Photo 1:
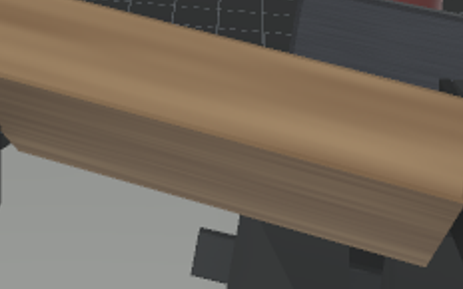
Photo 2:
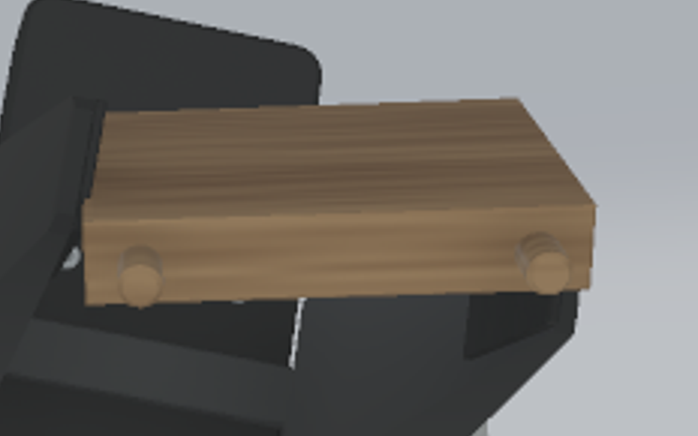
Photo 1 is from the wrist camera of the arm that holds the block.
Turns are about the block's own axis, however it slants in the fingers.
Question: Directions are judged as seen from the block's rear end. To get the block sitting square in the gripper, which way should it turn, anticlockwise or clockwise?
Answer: anticlockwise

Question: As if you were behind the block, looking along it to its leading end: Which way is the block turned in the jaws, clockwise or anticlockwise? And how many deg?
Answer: 15 deg clockwise

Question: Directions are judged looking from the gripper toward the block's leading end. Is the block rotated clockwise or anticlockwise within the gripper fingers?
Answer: clockwise
